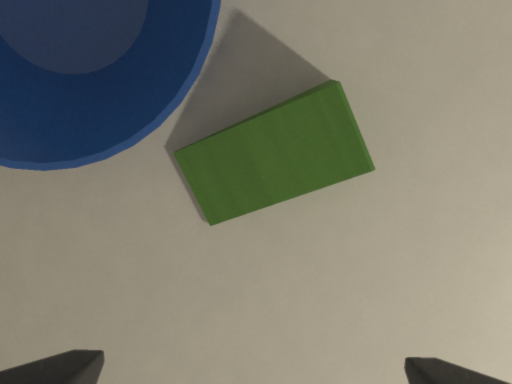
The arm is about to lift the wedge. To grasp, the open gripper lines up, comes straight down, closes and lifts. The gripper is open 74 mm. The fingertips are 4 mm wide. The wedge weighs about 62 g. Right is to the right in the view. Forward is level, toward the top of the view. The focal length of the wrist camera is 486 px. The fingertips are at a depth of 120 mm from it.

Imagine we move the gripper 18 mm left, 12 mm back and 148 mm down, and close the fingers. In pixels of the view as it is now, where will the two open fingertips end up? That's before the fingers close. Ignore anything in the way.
(157, 216) and (292, 218)

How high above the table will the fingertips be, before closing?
5 mm

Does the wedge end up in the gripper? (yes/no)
no

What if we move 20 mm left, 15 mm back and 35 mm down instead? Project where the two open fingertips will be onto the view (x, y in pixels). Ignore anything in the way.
(79, 333) and (307, 338)

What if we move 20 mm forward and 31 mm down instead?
(131, 236) and (380, 242)

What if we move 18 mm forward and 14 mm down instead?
(114, 266) and (395, 272)

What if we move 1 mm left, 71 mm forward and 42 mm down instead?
(124, 56) and (378, 61)

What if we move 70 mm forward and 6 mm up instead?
(64, 60) and (443, 68)

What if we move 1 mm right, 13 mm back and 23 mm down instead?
(136, 349) and (383, 355)
